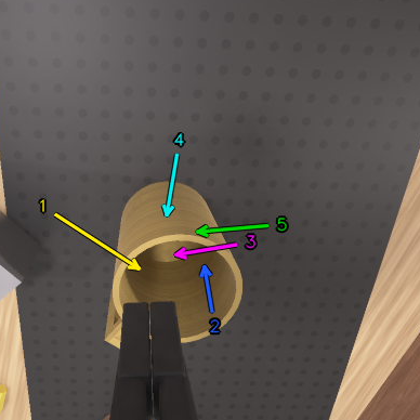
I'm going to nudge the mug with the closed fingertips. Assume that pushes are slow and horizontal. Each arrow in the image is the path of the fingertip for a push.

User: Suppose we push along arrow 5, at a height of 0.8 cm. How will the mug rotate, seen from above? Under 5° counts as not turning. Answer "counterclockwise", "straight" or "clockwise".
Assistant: straight
